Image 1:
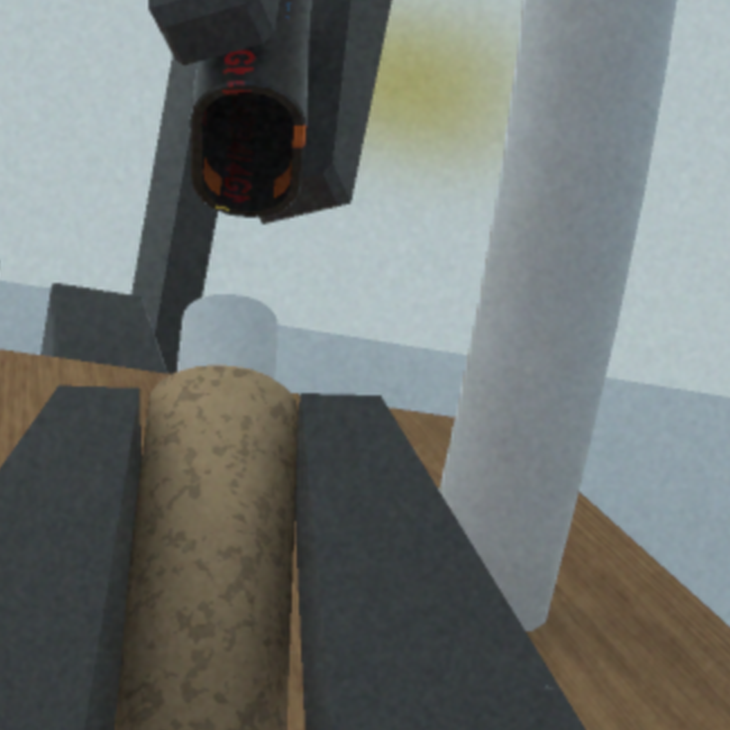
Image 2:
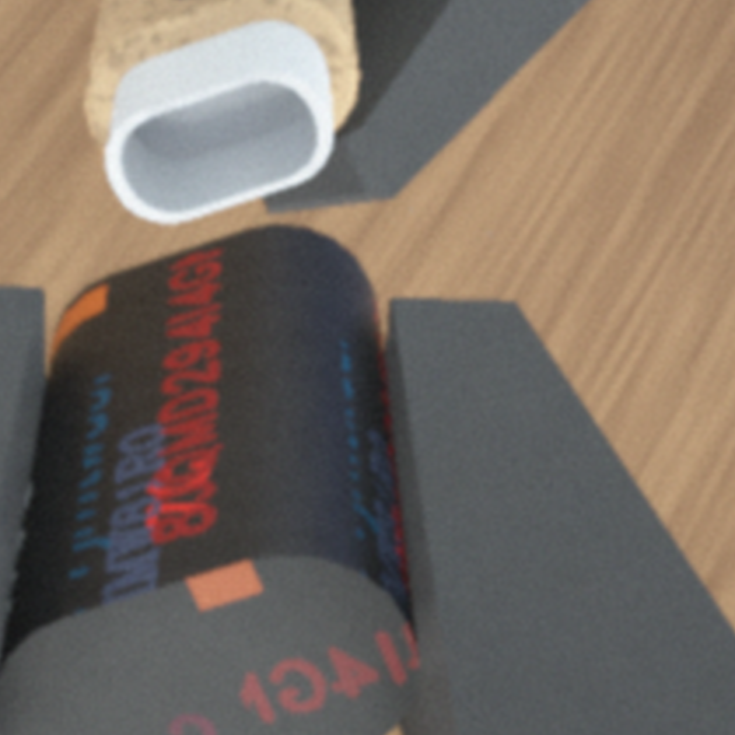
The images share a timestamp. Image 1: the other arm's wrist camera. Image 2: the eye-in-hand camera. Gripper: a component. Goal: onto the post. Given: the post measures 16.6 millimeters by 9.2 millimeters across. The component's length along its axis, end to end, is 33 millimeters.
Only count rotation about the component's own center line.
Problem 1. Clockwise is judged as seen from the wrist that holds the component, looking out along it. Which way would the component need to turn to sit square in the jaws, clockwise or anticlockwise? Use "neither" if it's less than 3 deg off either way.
Clockwise

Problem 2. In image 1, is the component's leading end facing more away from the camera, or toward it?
Toward

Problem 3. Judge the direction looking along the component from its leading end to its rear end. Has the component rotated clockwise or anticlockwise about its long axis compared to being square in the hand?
Clockwise

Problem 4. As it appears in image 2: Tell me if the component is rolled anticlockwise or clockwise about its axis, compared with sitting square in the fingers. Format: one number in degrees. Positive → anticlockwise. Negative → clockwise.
22

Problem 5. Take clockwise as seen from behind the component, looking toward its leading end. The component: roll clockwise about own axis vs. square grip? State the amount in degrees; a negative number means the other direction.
-22
